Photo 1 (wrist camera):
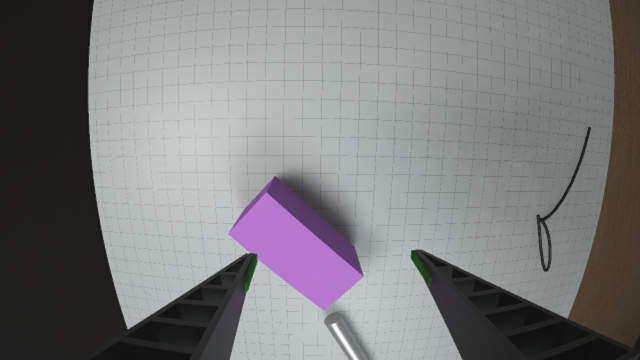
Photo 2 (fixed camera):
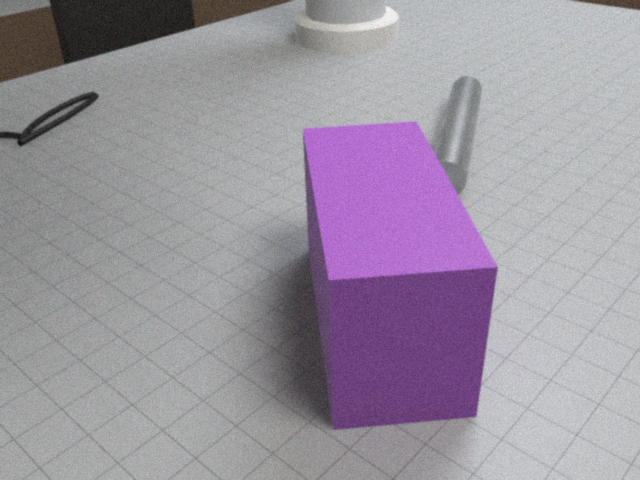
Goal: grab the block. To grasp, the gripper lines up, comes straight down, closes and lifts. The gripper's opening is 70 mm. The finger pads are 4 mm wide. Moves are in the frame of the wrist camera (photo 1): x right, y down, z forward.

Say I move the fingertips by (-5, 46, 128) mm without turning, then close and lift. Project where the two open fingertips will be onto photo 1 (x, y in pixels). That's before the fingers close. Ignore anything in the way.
(282, 273) and (362, 272)

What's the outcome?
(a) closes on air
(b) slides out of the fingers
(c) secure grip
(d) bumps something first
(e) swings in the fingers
b
